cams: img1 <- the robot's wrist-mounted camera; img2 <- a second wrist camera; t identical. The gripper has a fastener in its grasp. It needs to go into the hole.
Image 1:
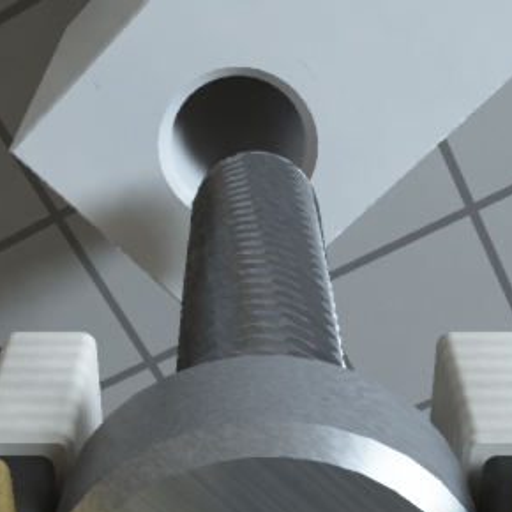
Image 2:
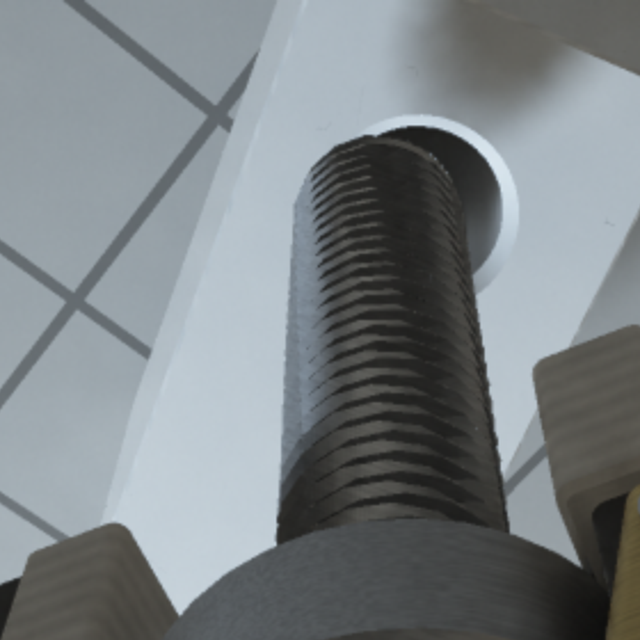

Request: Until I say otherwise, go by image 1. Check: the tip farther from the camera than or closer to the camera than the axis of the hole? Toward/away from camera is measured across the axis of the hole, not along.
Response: farther
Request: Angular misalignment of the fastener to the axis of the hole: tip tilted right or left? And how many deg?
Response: 0 deg
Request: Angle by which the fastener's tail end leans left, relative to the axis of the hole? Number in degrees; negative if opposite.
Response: 0
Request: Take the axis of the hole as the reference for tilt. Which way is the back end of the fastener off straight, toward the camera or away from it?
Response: Toward the camera, by 3°.
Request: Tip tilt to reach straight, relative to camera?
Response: 3° toward the camera.
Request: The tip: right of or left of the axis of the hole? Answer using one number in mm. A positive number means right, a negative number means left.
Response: 2.2
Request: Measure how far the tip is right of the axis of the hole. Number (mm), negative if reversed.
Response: 2.2
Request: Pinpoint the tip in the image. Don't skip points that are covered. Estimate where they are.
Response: (255, 212)
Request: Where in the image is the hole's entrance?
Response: (238, 148)
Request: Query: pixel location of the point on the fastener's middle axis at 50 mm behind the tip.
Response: (260, 388)
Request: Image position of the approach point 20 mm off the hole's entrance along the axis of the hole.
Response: (236, 205)
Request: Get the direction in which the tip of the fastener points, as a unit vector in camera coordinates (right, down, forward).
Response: [-0.01, -0.52, 0.86]
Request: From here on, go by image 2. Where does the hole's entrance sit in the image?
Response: (416, 218)
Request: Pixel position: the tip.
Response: (377, 214)
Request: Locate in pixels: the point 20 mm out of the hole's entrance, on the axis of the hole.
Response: (421, 295)
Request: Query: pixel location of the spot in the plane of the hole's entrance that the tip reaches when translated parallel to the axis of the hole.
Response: (377, 182)
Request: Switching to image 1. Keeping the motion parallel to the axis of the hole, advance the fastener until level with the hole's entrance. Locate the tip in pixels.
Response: (255, 185)
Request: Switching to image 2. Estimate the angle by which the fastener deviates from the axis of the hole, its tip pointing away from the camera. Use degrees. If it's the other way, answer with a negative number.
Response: -3
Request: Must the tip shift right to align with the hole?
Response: yes
